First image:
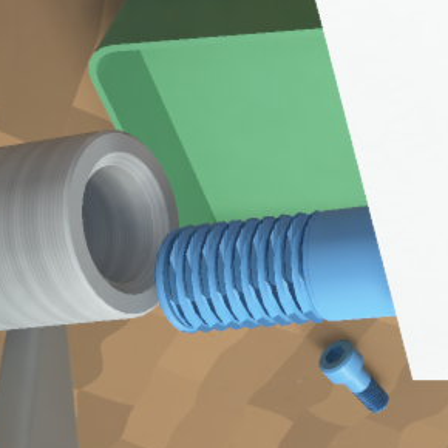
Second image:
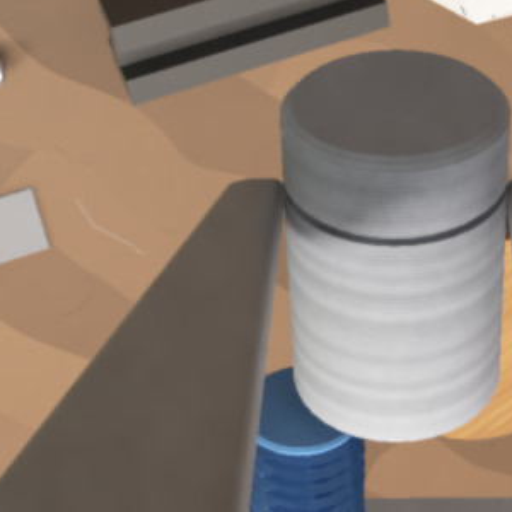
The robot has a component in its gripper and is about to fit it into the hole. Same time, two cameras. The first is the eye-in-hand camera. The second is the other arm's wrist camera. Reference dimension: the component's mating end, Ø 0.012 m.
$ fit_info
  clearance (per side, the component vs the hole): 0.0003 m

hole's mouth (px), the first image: (128, 223)
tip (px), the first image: (182, 279)
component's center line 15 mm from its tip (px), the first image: (306, 267)
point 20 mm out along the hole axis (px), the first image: (301, 201)
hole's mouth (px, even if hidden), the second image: (396, 369)
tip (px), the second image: (302, 404)
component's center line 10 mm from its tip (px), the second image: (304, 481)
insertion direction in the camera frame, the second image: [0.00, -0.88, -0.47]
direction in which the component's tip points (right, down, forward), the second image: [0.02, -0.88, -0.47]
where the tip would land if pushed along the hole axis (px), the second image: (302, 394)
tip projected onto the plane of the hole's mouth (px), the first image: (172, 280)
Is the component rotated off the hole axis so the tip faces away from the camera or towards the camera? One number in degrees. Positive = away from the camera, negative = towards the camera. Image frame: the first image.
-1
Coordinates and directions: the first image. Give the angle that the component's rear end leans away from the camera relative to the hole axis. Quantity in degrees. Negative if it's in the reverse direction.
1
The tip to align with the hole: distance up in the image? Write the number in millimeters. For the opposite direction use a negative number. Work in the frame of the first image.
6.7
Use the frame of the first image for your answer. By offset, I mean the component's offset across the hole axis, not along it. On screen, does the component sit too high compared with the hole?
No
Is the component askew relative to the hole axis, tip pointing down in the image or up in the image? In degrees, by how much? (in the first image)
0°
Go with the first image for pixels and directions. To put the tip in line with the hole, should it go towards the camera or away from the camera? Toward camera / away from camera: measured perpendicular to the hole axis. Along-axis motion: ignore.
towards
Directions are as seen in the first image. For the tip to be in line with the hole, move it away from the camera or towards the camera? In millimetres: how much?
6.7 mm towards
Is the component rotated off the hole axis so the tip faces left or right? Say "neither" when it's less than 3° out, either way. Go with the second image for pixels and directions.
neither
